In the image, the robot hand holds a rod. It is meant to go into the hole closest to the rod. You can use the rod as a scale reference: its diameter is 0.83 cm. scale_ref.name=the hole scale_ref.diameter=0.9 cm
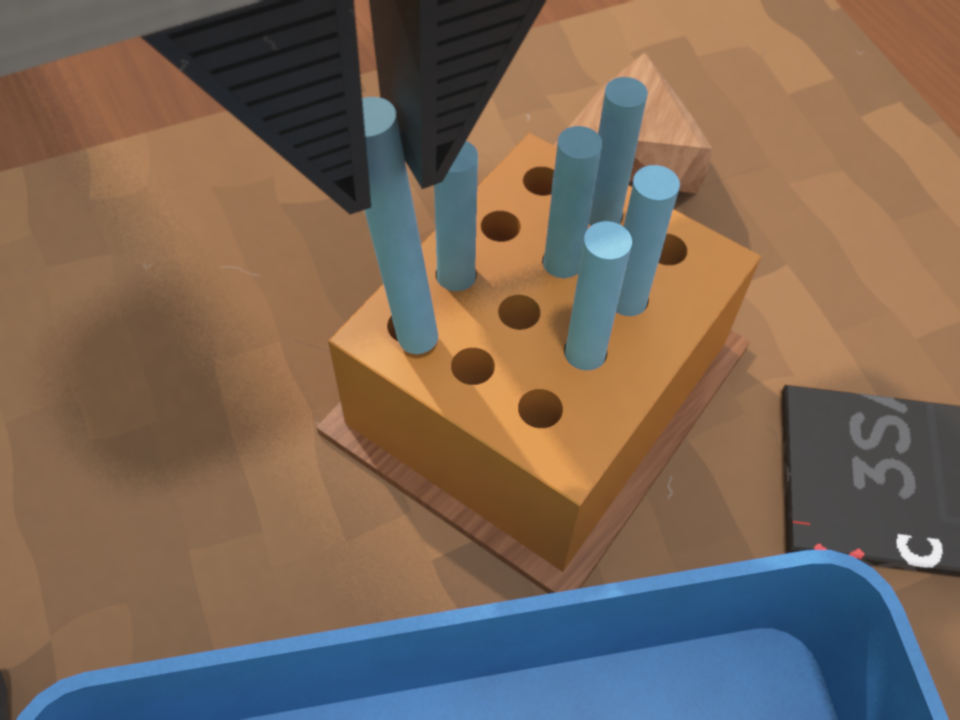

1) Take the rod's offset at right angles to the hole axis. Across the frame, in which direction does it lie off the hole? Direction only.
right
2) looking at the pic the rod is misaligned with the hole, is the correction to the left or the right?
to the left
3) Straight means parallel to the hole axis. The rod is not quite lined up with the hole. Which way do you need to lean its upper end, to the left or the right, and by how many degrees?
To the right, 5.0°
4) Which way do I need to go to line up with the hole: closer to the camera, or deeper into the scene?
Deeper into the scene.
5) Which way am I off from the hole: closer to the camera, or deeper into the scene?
Closer to the camera.
